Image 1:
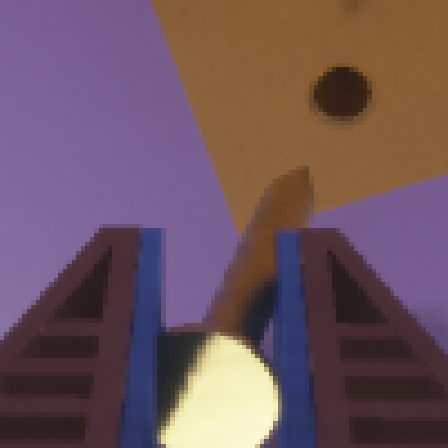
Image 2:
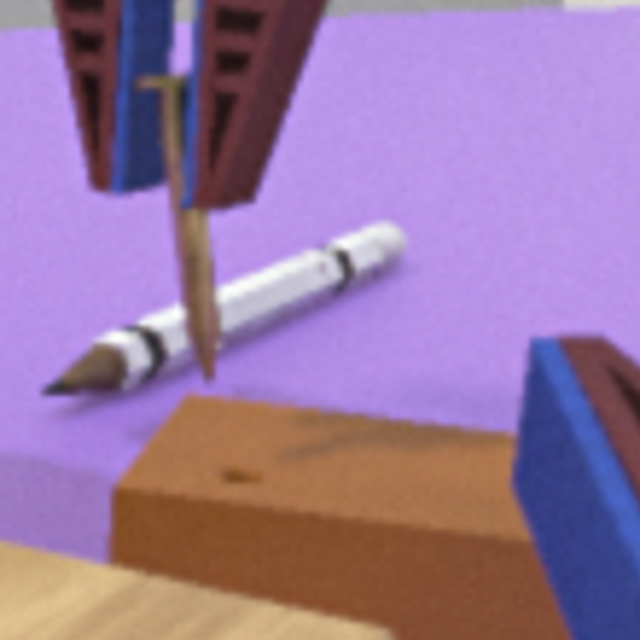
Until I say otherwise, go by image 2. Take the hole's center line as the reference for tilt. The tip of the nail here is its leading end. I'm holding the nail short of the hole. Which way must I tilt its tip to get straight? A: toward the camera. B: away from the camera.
B
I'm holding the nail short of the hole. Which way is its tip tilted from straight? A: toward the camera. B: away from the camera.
A
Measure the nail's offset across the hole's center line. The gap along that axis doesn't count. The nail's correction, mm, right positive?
3.9 mm
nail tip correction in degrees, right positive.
-11
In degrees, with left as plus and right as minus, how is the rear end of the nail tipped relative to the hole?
+11°
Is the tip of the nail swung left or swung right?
It's swung right.
